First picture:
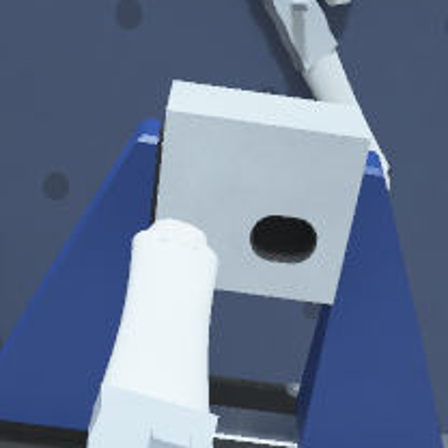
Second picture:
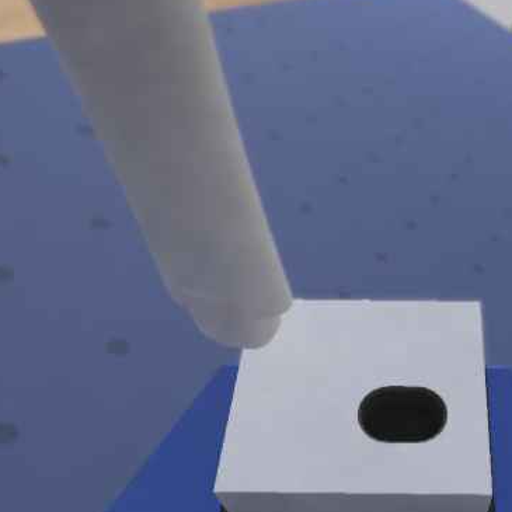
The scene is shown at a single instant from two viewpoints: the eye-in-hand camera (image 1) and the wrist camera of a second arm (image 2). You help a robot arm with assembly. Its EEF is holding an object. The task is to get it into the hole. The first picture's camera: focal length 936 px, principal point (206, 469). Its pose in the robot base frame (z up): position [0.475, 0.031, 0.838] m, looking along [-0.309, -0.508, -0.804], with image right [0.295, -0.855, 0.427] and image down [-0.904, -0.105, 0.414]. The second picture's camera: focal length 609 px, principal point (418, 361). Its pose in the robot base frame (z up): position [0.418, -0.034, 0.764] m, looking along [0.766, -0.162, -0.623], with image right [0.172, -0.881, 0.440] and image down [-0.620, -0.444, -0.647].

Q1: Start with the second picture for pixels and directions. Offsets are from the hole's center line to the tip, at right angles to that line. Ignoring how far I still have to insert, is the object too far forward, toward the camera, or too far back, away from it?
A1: It's too far back.
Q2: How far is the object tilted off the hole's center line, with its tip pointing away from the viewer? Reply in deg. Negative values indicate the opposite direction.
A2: 1
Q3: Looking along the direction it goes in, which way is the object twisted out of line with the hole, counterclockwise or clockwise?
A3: It's twisted 10° clockwise out of line.
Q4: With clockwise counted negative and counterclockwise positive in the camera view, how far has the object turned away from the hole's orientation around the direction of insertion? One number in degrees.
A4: -10°
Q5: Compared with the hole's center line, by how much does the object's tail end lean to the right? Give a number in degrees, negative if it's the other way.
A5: 0
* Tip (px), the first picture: (178, 235)
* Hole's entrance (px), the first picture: (283, 239)
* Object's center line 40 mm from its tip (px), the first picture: (156, 392)
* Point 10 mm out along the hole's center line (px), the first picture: (286, 267)
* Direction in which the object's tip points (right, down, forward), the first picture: [0.03, -0.60, 0.80]
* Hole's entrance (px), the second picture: (402, 413)
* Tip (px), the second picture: (244, 330)
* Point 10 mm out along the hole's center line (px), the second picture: (401, 364)
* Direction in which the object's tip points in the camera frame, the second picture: [-0.01, 0.54, 0.84]
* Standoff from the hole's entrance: 11 mm
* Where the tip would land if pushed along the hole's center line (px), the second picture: (267, 389)
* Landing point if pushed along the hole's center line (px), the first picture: (182, 206)
